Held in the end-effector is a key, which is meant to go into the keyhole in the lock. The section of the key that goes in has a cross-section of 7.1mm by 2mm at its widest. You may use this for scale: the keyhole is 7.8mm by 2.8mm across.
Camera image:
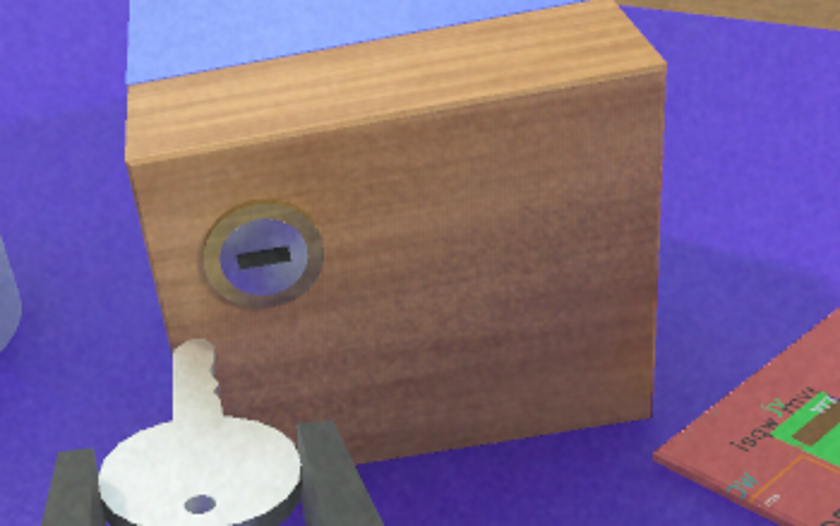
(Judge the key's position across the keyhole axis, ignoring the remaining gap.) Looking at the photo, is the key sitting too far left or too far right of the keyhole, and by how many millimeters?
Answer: Too far left, 11 mm
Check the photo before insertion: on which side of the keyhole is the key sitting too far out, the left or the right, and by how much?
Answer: The left, 11 mm
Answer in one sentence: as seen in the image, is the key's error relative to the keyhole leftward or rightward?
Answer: Its error is leftward.
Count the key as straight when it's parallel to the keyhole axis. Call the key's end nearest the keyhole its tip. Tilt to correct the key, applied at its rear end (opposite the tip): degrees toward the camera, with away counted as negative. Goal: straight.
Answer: -7°
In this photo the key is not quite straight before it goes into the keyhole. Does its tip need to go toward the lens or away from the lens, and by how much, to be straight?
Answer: Toward the lens, 7°
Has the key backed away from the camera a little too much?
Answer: Yes
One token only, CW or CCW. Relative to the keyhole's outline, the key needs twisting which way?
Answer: CCW
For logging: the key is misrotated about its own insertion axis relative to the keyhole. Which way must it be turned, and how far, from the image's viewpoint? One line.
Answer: counterclockwise 5 degrees
